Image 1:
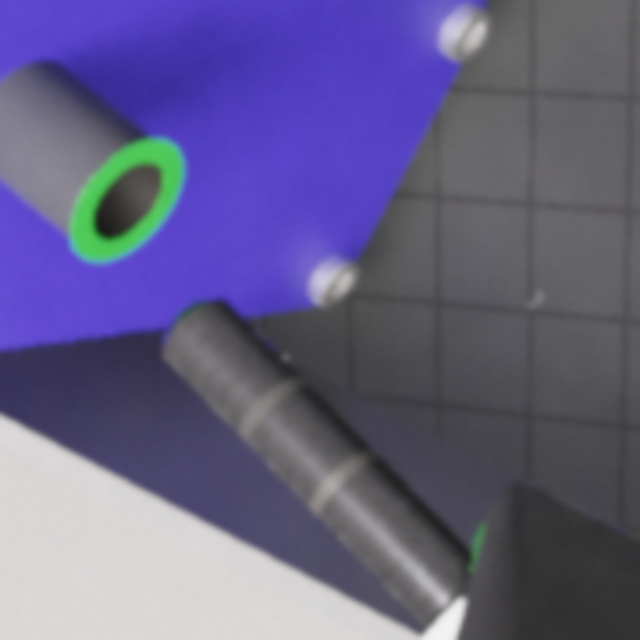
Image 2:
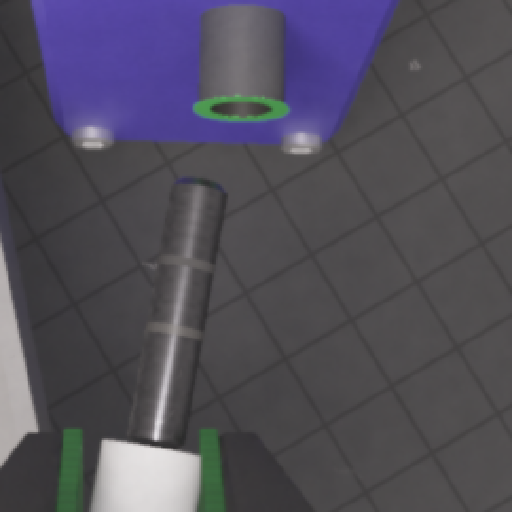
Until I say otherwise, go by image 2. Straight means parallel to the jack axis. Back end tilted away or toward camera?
away
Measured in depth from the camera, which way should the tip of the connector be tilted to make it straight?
Away from the camera
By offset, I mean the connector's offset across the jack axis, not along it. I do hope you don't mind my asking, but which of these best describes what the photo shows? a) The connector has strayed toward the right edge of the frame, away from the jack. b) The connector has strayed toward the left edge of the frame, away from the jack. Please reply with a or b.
b
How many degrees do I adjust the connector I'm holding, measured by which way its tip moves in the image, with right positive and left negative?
-8.6°
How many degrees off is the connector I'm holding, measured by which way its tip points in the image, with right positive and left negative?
8.6°
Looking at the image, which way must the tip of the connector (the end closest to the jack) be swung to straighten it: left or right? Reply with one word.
left
